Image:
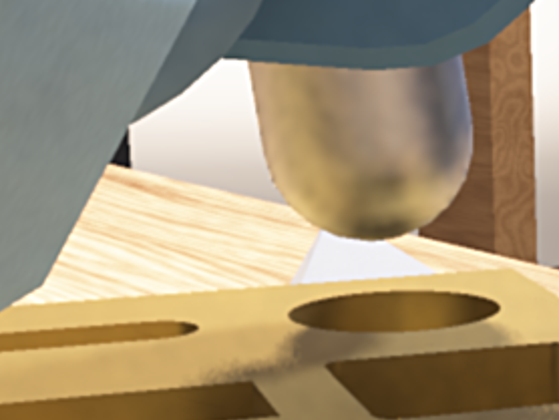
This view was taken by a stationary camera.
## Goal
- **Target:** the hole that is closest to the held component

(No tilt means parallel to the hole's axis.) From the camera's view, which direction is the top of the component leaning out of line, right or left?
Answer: Left

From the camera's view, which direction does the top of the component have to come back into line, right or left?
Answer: Right

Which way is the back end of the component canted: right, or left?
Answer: It's canted left.

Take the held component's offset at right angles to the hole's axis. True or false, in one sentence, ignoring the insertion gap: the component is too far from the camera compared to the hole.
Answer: False, it is not too far from the camera.

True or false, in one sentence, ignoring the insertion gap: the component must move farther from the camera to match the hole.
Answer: True, it must move farther from the camera.

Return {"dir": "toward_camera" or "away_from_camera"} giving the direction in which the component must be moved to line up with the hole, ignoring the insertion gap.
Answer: {"dir": "away_from_camera"}

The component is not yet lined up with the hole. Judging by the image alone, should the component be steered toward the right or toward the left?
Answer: Toward the right

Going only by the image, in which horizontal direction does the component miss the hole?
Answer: Leftward

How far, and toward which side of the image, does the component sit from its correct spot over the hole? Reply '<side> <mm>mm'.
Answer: left 1mm
